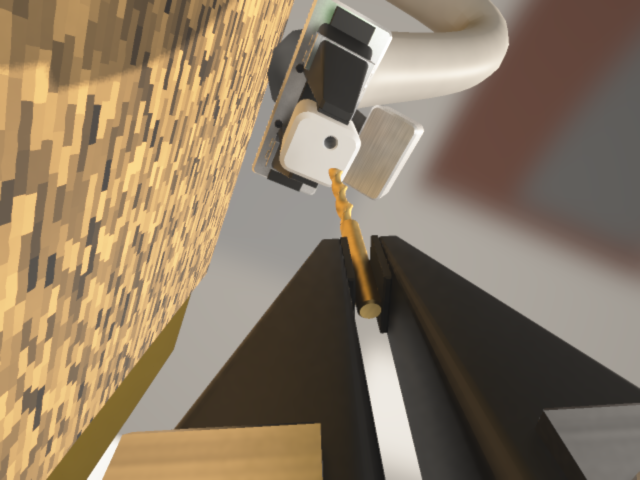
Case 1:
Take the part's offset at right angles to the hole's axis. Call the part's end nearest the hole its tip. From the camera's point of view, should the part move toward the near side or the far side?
Toward the near side.
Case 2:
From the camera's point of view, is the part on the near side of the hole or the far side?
The far side.
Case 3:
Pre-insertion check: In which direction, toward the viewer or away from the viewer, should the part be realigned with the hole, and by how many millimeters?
Toward the viewer, 1.5 mm
